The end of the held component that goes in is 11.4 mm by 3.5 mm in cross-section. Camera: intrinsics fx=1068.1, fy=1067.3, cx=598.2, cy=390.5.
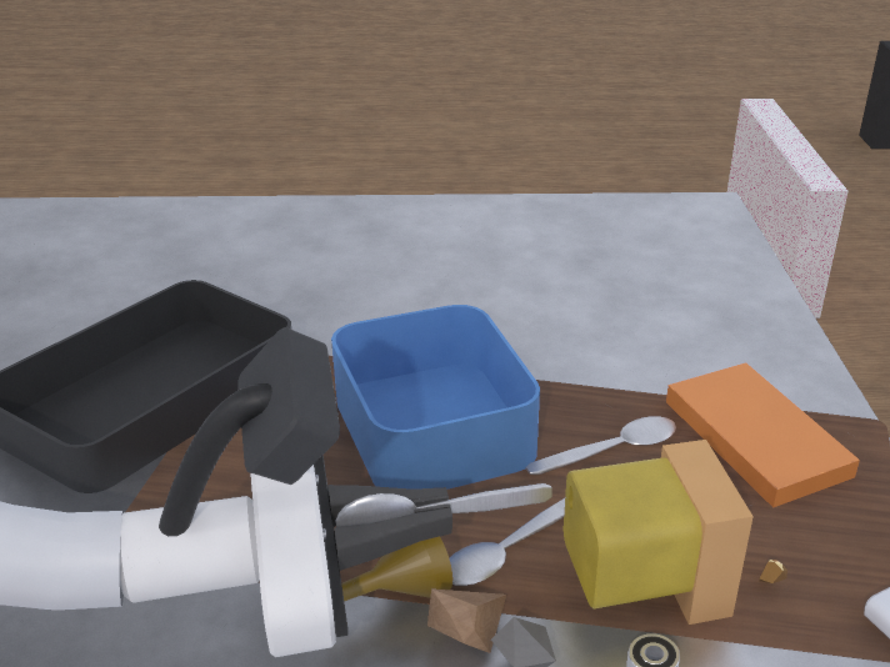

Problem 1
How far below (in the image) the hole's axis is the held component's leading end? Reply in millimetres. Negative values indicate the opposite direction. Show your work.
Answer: Leading end at (551,491), hole at (570,497)
Gap along the axis ≈ 10.4 mm
Pushed straight in, it lands at (569,489)
Its miss has a component of 8.8 px up in the image
Scale that way ≈ 1.85 px/mm
Offset = 8.8 / 1.85 = 4.8 mm
Answer: -4.8
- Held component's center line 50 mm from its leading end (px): (459,505)
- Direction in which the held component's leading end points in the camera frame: [0.95, -0.12, 0.28]
